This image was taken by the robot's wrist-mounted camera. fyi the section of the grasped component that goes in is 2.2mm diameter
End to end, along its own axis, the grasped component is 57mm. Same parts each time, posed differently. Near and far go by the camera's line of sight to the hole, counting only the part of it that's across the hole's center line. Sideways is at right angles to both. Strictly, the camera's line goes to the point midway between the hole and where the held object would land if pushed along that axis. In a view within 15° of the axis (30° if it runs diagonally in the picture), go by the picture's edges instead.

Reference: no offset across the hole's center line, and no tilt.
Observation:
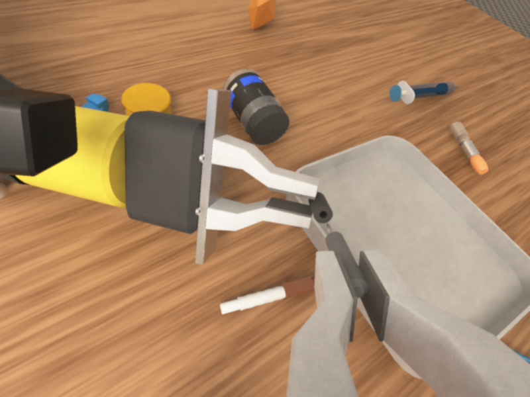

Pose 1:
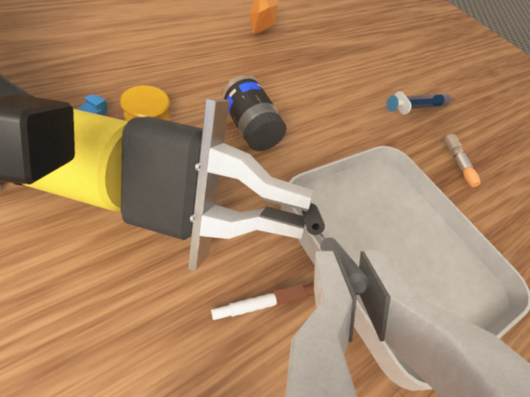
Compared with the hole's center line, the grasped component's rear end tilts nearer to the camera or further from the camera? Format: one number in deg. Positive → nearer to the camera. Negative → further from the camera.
6

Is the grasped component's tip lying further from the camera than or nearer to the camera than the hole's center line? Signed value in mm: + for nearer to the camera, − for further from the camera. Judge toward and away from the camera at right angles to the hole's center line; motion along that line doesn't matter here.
1.8

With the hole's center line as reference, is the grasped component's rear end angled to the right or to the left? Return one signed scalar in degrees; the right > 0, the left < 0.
7

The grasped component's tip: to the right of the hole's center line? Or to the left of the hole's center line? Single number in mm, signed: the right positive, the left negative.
0.8
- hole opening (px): (315, 226)

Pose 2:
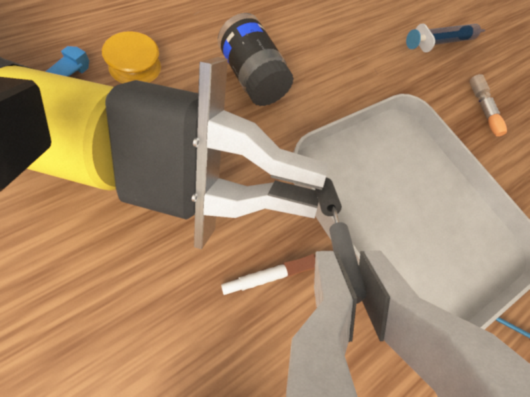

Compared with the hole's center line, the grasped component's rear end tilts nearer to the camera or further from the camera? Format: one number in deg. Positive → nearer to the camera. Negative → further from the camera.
-1

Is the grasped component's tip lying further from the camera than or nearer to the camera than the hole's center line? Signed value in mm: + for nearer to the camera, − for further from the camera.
0.7

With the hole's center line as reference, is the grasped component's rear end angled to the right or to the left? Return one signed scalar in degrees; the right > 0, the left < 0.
-3

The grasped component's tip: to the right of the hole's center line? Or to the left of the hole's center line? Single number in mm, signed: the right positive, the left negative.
1.2
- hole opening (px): (331, 208)

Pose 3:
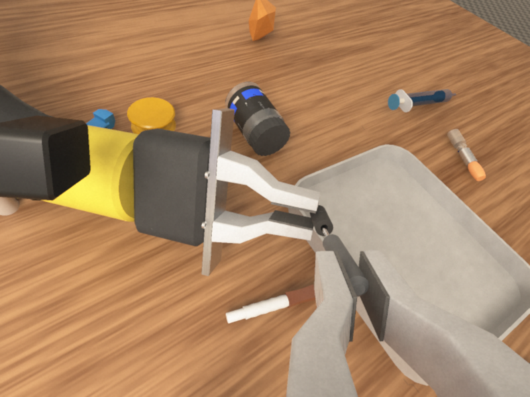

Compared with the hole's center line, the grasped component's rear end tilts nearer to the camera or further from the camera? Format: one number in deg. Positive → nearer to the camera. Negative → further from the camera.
2

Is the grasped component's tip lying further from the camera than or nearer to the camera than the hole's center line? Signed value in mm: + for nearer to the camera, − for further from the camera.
8.4

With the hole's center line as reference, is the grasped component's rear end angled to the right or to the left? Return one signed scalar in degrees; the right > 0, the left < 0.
3

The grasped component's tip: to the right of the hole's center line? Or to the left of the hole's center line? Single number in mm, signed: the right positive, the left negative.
-0.6
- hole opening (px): (324, 228)

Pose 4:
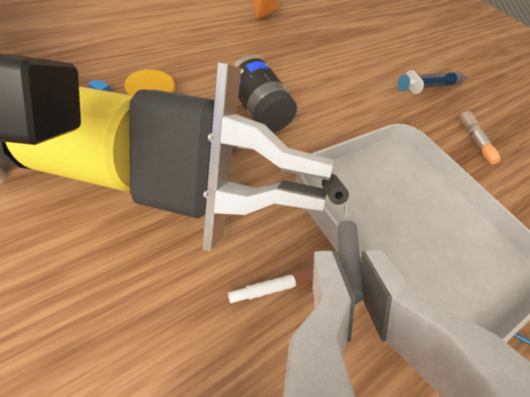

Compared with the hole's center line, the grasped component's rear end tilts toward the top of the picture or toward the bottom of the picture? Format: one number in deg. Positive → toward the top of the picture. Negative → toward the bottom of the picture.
-17

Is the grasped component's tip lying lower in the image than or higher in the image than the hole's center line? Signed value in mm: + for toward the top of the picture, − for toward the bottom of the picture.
-0.6

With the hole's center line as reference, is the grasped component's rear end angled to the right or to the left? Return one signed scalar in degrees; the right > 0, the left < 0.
-10

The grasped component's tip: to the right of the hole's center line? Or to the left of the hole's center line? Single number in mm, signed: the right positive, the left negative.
1.4
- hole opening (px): (339, 195)

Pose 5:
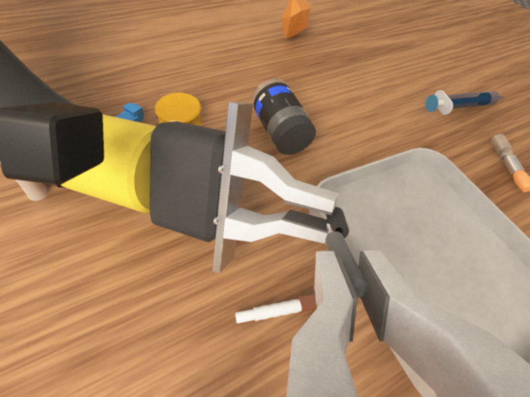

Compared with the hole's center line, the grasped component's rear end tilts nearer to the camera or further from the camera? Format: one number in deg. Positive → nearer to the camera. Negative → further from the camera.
-3

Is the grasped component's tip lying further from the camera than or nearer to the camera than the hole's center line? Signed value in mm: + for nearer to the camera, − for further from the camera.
8.2

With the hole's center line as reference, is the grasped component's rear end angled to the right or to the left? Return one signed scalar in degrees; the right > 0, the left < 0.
6

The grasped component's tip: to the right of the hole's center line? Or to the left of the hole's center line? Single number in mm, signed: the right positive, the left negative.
-5.2
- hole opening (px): (339, 231)
